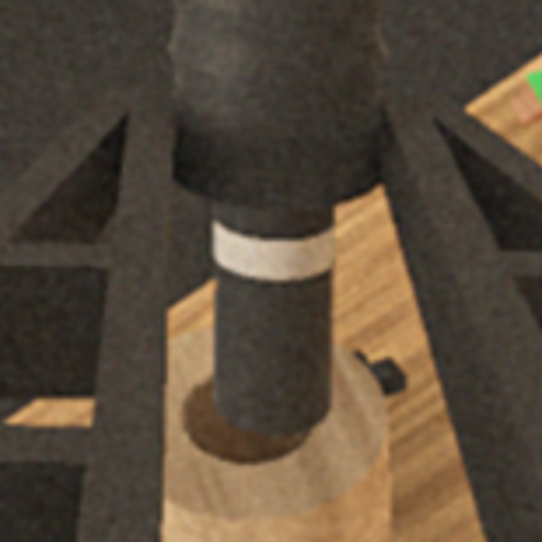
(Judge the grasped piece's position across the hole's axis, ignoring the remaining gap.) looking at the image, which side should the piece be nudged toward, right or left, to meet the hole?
left
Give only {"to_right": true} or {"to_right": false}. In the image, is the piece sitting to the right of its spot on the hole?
{"to_right": true}
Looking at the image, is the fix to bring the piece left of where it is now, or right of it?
The fix is to bring it left.
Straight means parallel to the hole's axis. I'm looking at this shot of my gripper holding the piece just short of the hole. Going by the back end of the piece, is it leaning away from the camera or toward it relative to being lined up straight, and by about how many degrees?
Away from the camera, 14°
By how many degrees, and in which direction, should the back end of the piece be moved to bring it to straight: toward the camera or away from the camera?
14°, toward the camera
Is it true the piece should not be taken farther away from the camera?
No
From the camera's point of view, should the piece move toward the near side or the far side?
Toward the far side.
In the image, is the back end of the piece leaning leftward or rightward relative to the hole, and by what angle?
Rightward, 4°
